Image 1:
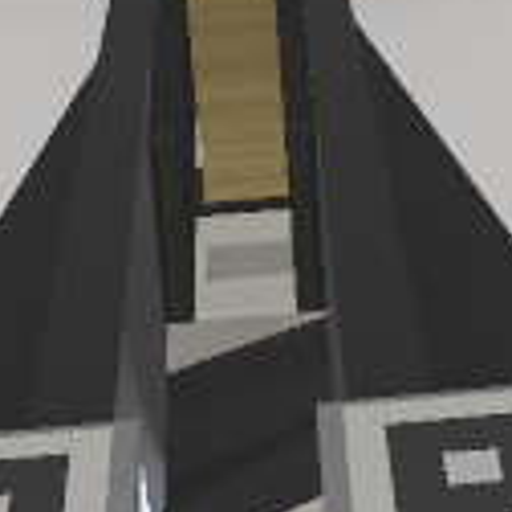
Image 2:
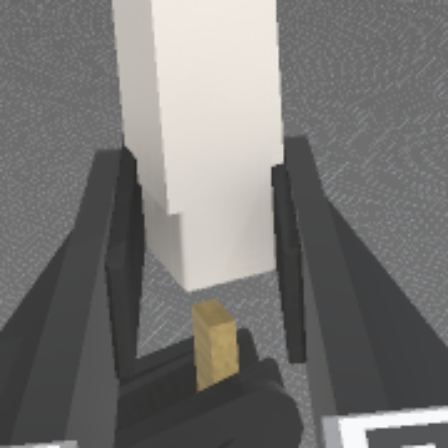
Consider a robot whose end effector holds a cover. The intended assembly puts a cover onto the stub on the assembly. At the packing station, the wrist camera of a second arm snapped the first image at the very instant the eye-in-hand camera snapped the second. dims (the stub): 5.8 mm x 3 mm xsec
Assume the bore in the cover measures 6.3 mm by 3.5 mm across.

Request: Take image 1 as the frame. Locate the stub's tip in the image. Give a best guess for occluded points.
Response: (246, 184)
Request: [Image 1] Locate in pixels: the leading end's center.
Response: (249, 259)
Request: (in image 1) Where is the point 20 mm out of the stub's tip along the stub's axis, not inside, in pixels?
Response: (263, 391)
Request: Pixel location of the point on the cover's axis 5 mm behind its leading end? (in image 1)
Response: (254, 311)
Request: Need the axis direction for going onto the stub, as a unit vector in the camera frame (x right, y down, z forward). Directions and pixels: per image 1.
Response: [-0.03, -0.87, -0.50]
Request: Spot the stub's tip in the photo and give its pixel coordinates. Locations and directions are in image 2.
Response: (213, 312)
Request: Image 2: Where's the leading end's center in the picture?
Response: (210, 257)
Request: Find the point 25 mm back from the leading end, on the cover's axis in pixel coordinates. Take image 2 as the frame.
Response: (194, 41)
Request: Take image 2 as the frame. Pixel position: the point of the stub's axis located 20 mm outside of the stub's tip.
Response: (201, 147)
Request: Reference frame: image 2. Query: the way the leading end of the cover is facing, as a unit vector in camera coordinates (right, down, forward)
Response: [0.03, 0.95, 0.31]
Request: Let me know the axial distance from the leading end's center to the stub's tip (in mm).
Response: 7 mm
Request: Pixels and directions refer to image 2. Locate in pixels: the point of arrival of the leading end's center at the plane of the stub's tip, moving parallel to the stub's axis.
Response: (214, 313)
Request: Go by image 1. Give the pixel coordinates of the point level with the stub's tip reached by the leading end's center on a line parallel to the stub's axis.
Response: (243, 184)
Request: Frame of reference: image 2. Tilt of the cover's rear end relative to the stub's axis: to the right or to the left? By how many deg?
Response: 0°
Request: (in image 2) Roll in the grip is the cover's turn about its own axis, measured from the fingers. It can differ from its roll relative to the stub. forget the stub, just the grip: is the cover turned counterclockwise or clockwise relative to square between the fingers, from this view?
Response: counterclockwise
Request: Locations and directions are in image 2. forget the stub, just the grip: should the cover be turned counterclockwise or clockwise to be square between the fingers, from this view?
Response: clockwise
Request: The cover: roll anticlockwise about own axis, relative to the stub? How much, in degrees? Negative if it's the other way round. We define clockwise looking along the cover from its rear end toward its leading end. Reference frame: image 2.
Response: 0
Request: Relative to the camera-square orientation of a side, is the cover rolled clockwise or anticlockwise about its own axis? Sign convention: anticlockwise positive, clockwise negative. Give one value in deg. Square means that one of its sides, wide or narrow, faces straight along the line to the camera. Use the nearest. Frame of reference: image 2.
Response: 20
